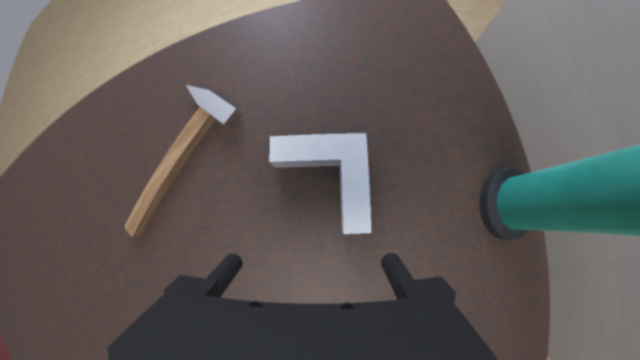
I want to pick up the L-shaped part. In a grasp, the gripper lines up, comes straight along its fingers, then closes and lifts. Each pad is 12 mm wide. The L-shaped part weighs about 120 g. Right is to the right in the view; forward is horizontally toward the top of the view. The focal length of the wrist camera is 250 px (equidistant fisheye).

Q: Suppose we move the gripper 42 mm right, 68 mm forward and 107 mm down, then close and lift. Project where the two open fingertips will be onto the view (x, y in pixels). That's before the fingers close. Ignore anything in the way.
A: [317, 179] and [397, 177]

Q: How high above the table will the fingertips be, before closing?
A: 10 mm

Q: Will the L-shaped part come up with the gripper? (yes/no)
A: yes

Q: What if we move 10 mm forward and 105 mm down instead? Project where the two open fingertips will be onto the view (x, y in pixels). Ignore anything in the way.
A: [276, 235] and [358, 234]

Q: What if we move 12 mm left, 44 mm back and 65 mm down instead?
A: [255, 295] and [350, 297]
